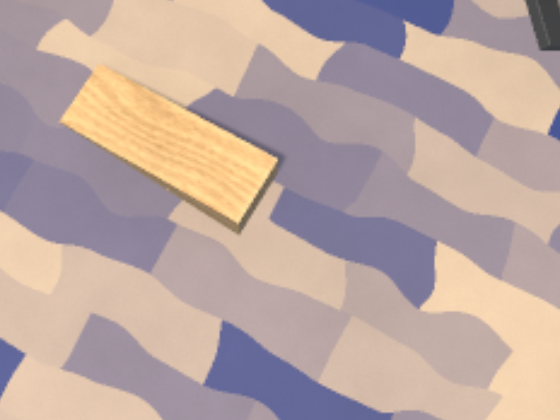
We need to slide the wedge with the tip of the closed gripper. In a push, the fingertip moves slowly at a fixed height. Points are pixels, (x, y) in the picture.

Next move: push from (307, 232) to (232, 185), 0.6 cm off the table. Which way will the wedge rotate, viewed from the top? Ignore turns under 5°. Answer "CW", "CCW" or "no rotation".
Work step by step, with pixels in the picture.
In the picture, it goes mostly left.
The center of mass is at (191, 158).
The push's line passes through the center of mass.
Pushing left, through the center of mass, slides it with almost no turn.
Answer: no rotation
